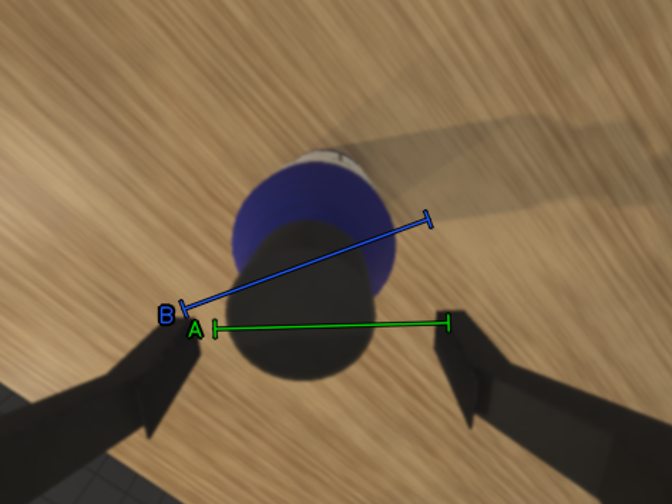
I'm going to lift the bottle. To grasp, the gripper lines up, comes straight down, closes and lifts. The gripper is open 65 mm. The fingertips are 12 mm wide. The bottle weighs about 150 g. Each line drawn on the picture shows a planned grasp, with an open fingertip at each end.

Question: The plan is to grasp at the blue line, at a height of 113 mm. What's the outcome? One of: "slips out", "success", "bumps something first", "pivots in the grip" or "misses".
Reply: success
